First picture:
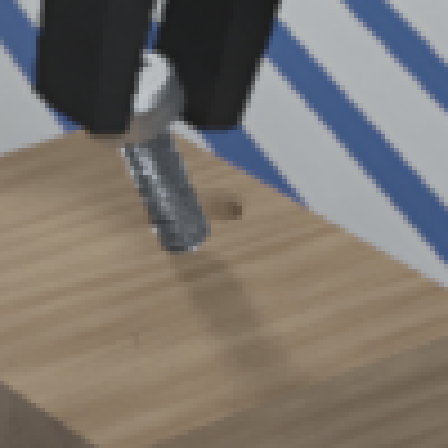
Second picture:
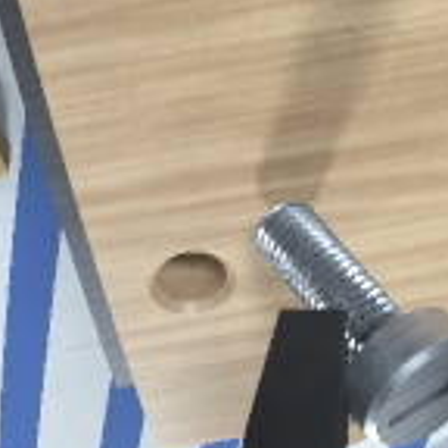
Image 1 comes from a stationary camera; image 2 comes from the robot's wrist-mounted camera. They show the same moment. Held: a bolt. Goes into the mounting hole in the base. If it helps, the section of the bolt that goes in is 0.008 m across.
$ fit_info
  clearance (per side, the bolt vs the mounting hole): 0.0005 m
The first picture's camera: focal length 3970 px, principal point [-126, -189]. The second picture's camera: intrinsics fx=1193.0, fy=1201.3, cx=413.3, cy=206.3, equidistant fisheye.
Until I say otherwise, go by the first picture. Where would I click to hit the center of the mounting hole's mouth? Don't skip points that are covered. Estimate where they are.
[213, 205]

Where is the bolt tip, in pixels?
[185, 237]

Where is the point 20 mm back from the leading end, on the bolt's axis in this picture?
[144, 135]

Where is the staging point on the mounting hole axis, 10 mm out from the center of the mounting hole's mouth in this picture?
[214, 145]

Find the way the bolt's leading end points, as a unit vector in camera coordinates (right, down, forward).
[0.34, 0.80, 0.49]

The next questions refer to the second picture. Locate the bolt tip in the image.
[282, 225]

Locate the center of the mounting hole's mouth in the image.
[192, 283]

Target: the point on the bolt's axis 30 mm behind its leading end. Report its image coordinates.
[429, 398]

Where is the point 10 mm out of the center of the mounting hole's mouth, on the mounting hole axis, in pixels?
[201, 344]

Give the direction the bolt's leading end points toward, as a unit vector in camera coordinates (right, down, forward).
[-0.57, -0.58, 0.58]

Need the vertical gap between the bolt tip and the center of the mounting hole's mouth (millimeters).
1.5 mm

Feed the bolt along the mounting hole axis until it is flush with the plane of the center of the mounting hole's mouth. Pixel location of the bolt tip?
[280, 216]

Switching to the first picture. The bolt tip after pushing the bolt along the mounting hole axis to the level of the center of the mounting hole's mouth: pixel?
[185, 247]

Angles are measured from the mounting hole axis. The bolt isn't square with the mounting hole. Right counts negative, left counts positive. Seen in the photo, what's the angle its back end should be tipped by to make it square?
-18.2°

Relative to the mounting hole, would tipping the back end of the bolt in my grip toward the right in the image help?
Yes

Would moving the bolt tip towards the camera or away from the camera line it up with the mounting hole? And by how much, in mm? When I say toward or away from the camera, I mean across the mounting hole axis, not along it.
Away, 14.0 mm

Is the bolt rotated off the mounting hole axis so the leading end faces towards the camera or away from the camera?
Away

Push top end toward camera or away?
away

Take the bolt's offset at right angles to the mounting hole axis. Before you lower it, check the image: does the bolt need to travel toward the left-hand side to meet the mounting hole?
No

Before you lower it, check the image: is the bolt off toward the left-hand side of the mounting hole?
Yes

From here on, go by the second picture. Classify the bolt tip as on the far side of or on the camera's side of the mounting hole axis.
Camera's side

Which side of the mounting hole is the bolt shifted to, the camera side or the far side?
The camera side, 8.6 mm.
